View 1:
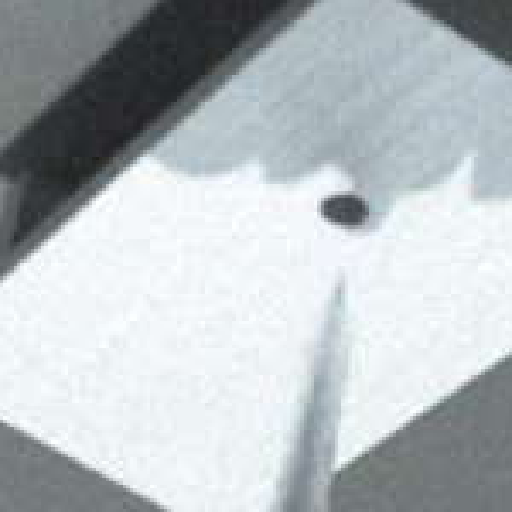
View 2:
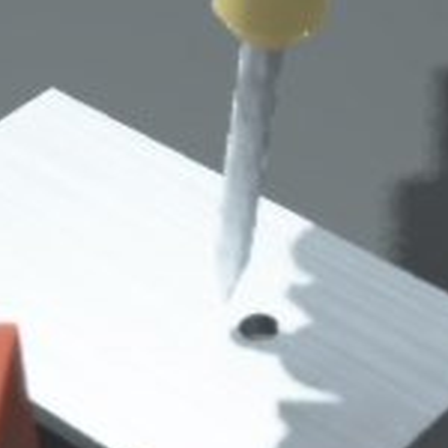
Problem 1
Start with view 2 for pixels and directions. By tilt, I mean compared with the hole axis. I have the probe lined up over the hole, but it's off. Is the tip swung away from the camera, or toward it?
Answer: Toward the camera.
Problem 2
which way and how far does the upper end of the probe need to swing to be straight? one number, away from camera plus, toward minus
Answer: -6°
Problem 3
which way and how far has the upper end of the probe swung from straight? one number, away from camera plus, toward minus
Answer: +6°
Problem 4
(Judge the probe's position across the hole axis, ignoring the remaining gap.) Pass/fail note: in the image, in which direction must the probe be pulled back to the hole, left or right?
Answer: Right
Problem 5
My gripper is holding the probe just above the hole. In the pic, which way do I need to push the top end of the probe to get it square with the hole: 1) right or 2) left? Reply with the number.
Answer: 2
